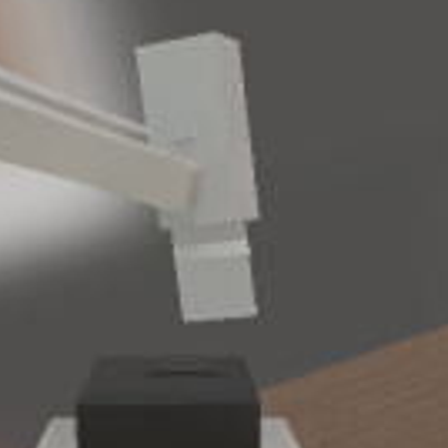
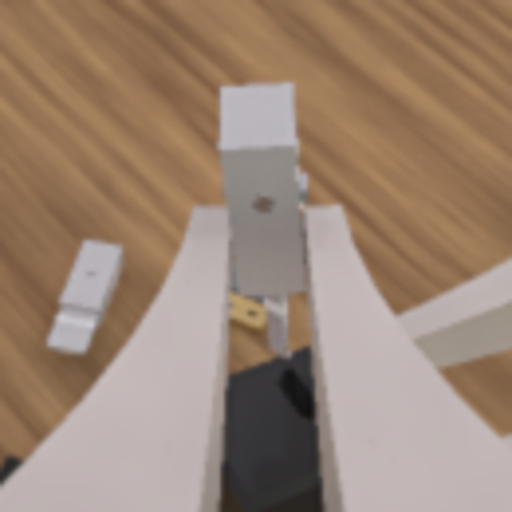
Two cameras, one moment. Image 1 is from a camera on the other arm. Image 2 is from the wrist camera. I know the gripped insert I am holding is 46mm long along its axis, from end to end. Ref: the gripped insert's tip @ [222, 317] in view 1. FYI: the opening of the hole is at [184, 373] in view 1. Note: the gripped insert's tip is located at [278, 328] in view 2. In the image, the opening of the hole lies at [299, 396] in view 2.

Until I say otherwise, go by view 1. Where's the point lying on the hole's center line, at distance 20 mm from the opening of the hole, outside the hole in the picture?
[184, 260]

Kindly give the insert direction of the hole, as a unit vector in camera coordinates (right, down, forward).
[-0.02, 0.96, 0.27]

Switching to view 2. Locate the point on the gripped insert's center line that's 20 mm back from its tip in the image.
[270, 244]

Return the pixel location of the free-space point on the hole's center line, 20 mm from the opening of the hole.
[295, 303]

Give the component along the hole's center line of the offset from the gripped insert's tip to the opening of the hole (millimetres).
10

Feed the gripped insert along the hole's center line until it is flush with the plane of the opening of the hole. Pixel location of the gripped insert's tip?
[281, 373]

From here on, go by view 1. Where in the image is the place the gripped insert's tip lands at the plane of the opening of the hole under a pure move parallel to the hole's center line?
[221, 373]

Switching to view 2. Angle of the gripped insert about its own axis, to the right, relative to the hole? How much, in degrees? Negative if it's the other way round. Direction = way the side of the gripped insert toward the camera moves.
-25

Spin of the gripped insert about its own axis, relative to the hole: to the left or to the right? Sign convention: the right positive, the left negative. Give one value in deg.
-25

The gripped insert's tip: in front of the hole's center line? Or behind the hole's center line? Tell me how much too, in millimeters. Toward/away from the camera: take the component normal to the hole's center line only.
6 mm behind

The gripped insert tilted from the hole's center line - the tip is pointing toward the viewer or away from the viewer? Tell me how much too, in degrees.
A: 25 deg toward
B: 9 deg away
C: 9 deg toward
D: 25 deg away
B

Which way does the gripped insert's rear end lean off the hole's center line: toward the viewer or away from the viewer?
toward

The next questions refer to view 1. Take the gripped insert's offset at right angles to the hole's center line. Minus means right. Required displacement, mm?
7 mm
